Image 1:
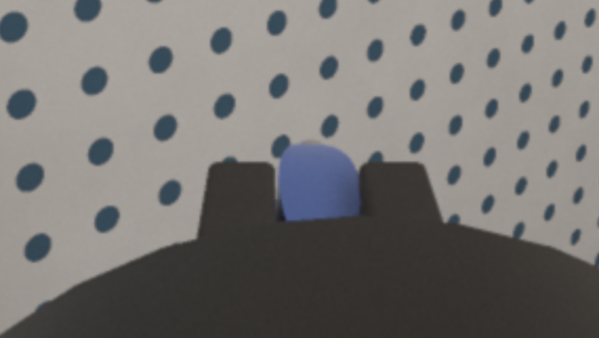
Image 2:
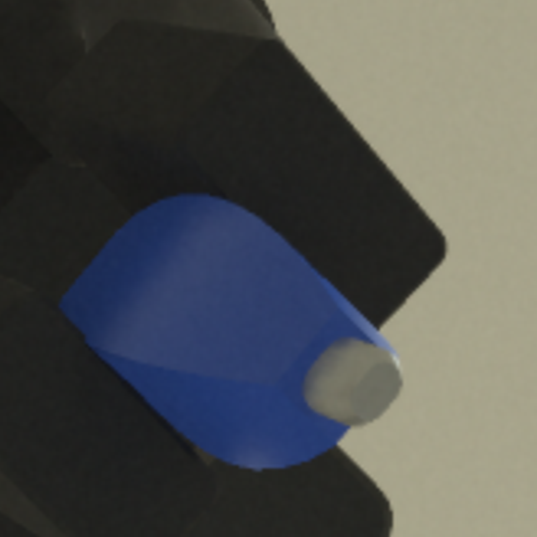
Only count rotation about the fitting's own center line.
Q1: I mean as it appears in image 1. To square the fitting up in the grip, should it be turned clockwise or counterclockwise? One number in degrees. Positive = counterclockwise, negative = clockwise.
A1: 4
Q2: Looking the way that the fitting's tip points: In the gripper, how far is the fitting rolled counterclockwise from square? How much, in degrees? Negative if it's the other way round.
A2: -4
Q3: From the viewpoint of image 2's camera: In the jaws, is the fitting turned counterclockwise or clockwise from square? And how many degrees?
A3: 4° counterclockwise
